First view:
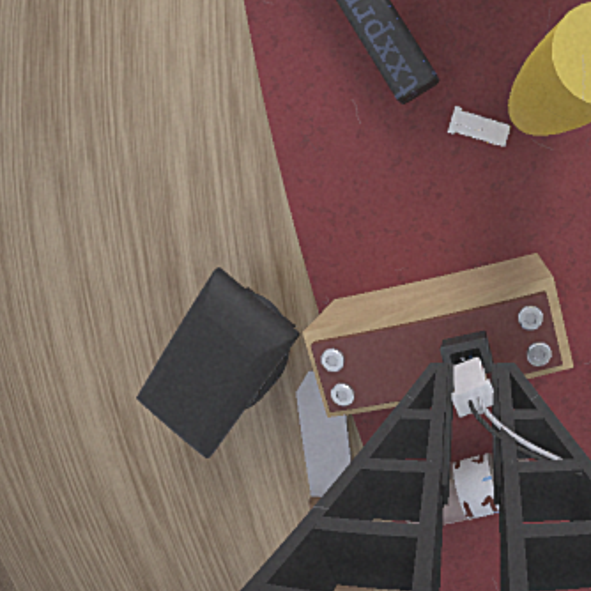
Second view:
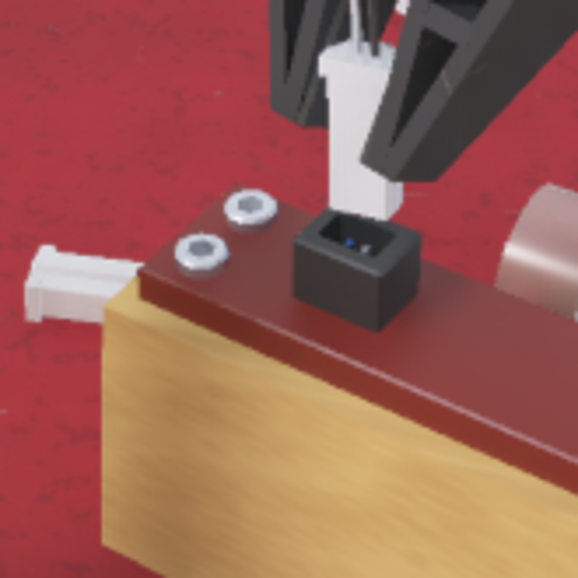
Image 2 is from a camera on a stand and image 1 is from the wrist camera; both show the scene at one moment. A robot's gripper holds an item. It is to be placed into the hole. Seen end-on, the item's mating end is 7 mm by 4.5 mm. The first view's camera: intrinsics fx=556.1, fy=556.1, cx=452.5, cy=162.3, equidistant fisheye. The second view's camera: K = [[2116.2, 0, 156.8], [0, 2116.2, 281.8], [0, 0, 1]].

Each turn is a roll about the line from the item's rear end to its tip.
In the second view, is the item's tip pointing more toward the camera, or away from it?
Away

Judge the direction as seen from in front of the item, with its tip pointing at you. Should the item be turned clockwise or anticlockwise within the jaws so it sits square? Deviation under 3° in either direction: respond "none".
Anticlockwise
